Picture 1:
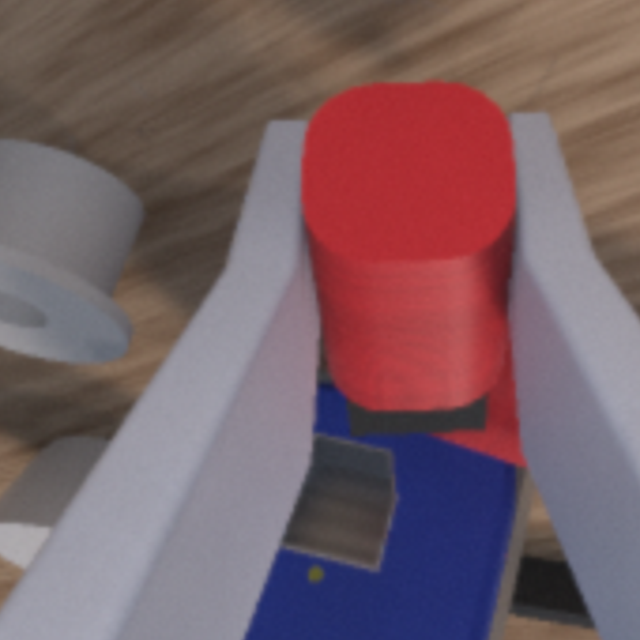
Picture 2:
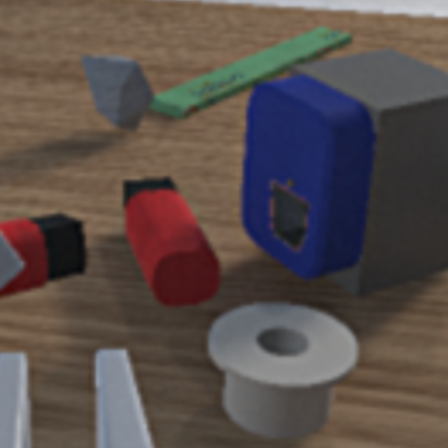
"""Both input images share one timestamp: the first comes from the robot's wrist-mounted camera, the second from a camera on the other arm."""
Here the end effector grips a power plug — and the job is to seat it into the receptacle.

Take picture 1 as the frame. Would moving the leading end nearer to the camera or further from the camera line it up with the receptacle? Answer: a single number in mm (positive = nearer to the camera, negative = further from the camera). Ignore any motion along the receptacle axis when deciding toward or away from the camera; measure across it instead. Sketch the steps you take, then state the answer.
Picture 1: leading end at (417, 369), receptacle at (337, 498)
Picture 2: leading end at (75, 242), receptacle at (288, 217)
Let g be the gap along the axis, d the offset away from picture 1's camera, and s the offset to the right in picture 1
s ≈ 12.7 mm
In picture 1 it looks 10.0 mm out along the axis: 0.3 g + 0.95 d - 0.08 s = 10.0
In picture 2 it looks 54.2 mm out along the axis: 0.83 g + 0.05 d + 0.56 s = 54.2
Solving: g = 57.1 mm, d = -6.4 mm
=> -6.4
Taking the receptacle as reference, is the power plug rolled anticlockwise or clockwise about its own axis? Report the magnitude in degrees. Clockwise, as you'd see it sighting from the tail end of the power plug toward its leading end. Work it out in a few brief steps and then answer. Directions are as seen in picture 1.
Across its leading end, its midline runs from (351, 371) to (482, 366)
Matched to the receptacle, that would run from (354, 353) to (481, 384)
So it's rolled about 16° anticlockwise
=> 16 degrees anticlockwise
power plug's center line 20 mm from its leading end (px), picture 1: (414, 298)
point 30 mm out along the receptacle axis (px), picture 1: (317, 426)
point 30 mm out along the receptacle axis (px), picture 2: (194, 241)
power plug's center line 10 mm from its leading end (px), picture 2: (39, 250)
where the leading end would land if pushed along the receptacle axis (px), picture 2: (257, 198)
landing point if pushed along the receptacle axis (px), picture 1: (436, 519)
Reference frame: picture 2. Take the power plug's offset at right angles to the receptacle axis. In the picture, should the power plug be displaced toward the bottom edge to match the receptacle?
Yes
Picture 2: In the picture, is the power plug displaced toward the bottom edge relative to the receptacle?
No
